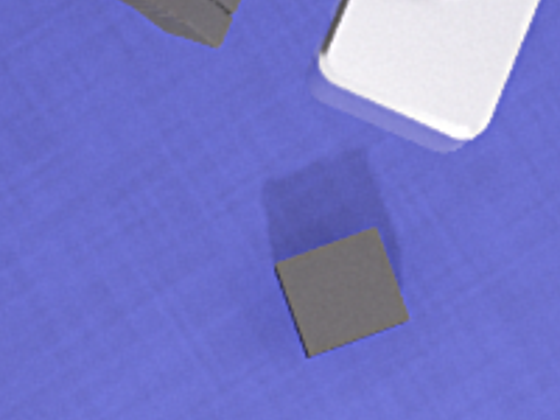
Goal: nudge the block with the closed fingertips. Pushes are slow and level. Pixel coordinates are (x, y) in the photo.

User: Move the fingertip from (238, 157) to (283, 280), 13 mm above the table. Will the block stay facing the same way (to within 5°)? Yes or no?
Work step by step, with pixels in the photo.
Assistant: In the photo, it goes mostly down.
The center of mass is at (340, 293).
The push's line passes left of the center of mass.
Pushing down, left of the center of mass, turns it counterclockwise.
Answer: No
